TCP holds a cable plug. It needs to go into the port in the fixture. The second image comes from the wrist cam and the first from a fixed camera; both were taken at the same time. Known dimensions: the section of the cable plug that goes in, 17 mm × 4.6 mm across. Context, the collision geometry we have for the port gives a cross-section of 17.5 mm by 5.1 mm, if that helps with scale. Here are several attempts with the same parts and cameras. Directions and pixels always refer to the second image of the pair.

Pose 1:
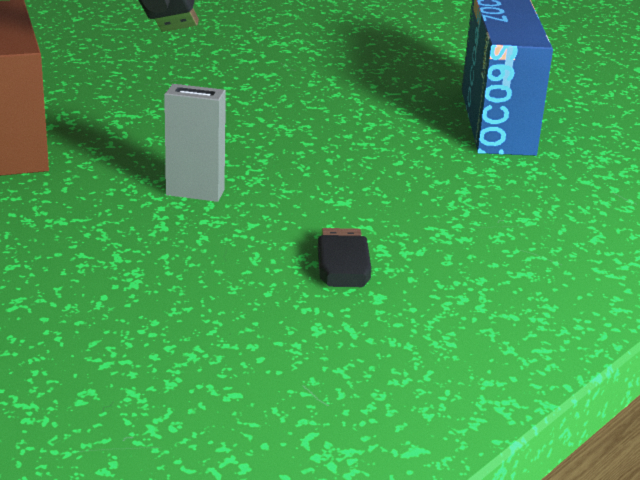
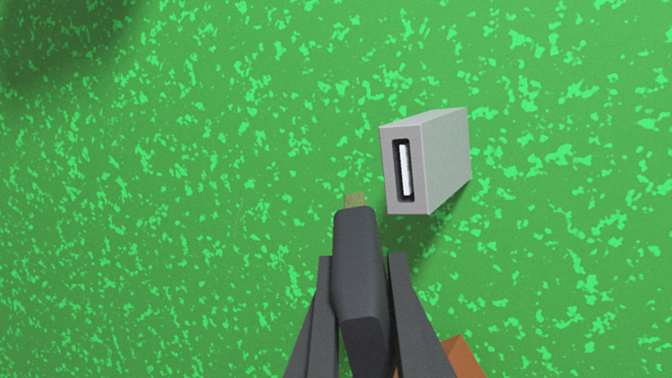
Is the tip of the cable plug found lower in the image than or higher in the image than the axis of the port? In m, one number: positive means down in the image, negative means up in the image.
0.007
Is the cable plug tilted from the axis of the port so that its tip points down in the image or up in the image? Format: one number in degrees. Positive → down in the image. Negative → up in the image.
-14

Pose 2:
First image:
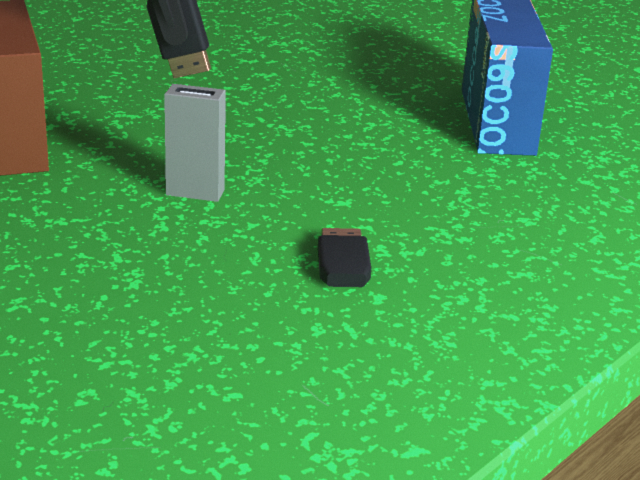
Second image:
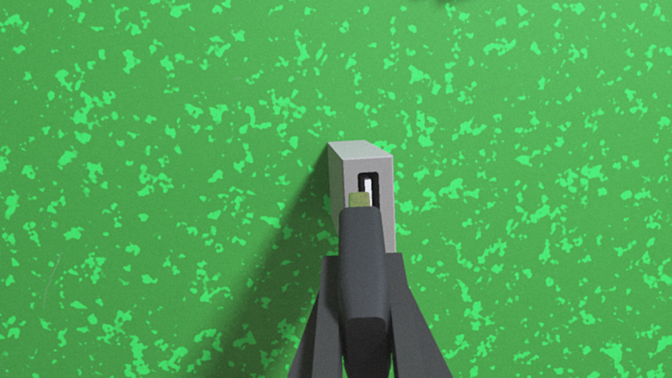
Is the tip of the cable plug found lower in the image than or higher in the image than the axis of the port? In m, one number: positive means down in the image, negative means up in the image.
0.002
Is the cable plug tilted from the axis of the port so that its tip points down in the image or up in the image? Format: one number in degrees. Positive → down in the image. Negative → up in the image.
-19
